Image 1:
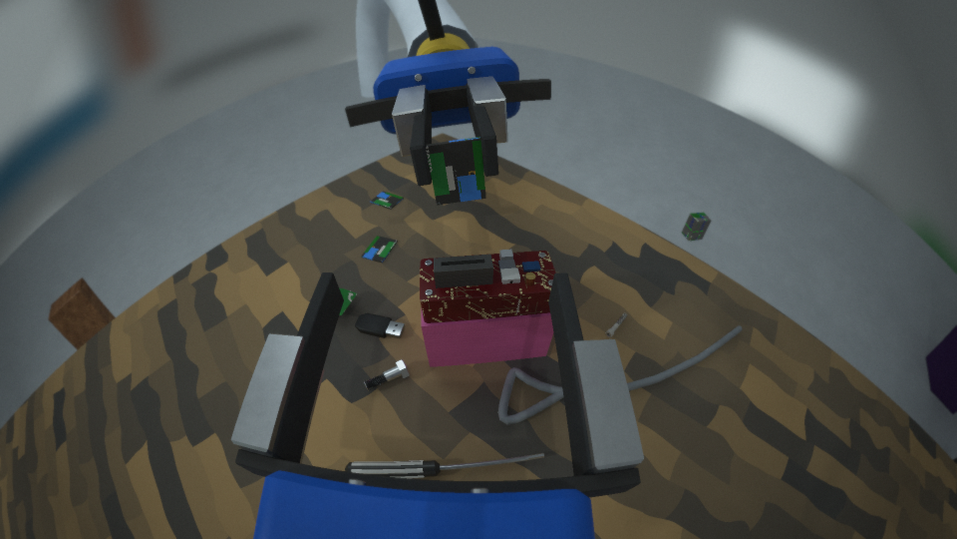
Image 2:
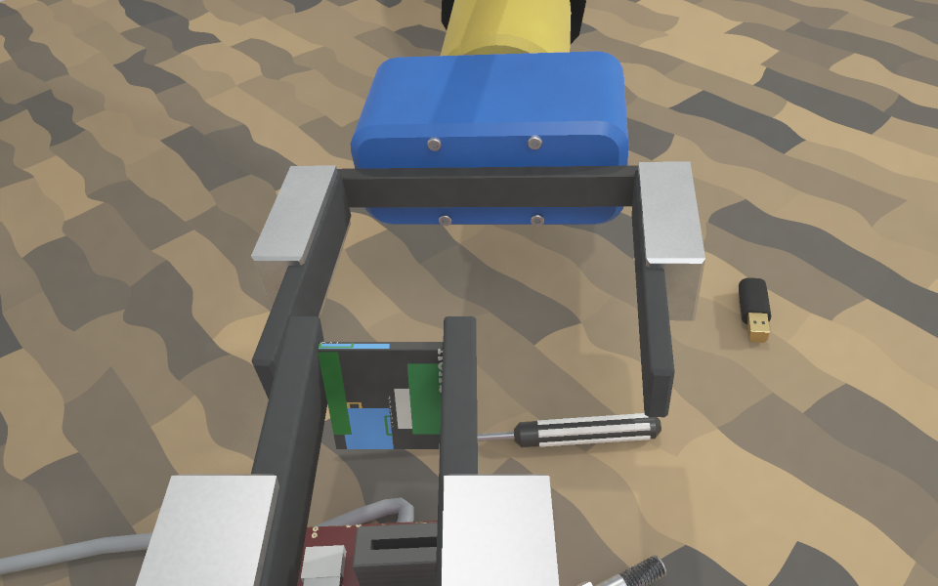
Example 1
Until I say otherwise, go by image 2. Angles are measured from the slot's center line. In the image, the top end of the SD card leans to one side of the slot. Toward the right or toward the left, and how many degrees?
Toward the right, 5.3°
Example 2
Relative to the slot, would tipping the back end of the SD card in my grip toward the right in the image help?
No
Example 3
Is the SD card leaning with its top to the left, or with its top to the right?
Top to the right
